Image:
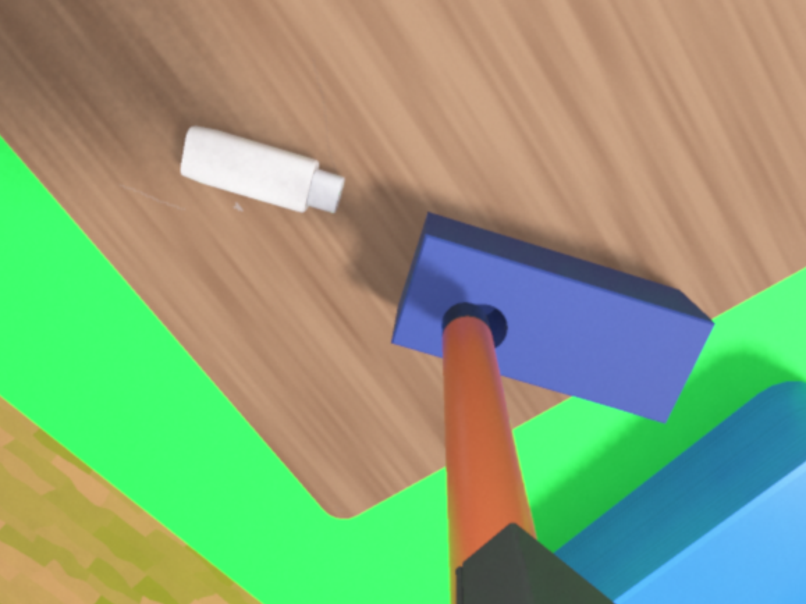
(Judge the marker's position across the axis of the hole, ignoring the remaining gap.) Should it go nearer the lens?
No
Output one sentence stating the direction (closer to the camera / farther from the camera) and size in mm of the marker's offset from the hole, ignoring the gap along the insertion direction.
The marker is 5.5 mm closer to the camera.
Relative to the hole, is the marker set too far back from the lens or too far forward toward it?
Too far forward toward the lens, 5.5 mm.
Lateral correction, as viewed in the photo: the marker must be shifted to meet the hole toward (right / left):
Right
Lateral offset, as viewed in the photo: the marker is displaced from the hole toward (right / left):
Left
